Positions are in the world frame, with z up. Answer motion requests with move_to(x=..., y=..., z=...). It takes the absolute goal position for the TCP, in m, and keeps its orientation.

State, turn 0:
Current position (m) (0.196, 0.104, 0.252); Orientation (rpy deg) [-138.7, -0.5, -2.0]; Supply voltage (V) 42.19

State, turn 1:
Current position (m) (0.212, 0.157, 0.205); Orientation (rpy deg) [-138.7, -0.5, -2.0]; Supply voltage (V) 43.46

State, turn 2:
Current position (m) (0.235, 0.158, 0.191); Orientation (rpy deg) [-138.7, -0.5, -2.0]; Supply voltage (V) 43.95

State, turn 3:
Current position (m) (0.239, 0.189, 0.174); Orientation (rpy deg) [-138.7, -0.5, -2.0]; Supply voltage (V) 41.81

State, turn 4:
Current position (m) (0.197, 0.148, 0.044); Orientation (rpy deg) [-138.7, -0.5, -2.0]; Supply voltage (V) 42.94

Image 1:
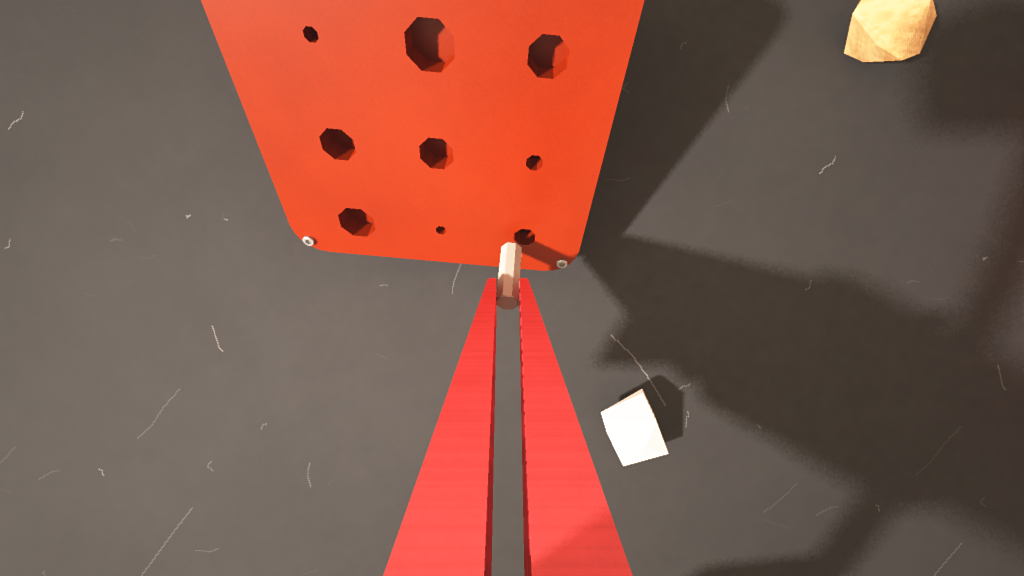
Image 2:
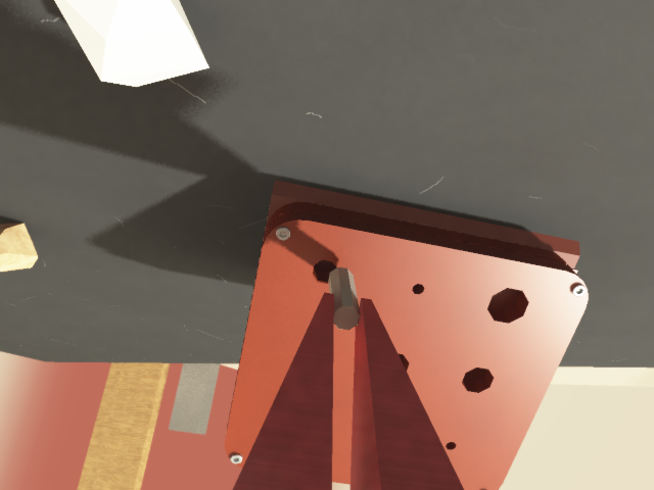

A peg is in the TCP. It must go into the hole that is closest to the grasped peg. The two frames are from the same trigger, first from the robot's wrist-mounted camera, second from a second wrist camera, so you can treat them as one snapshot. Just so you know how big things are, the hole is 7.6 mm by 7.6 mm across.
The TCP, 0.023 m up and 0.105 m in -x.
move_to(x=0.092, y=0.148, z=0.067)

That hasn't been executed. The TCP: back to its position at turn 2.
move_to(x=0.235, y=0.158, z=0.191)
